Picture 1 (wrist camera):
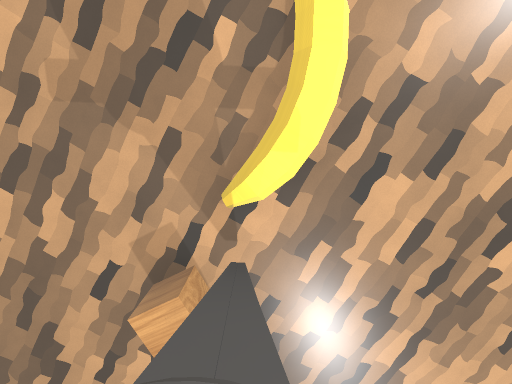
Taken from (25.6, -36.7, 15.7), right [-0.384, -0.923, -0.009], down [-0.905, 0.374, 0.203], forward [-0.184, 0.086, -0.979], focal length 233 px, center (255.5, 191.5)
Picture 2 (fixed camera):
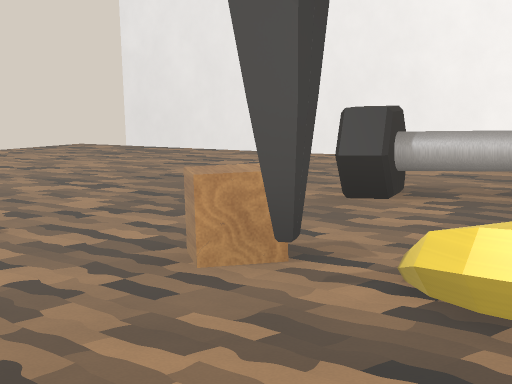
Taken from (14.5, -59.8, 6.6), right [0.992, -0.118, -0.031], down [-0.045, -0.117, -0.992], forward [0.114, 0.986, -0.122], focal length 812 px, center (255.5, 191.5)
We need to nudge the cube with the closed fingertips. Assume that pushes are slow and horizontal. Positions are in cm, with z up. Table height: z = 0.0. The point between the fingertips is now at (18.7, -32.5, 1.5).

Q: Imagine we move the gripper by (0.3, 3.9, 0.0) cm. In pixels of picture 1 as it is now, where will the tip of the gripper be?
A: (183, 282)

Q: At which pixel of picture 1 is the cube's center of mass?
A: (178, 310)

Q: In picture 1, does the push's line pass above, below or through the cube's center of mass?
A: Above it

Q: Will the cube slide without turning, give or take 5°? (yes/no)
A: no

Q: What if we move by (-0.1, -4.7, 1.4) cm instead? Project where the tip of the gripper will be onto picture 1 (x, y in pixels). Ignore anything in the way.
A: (310, 252)
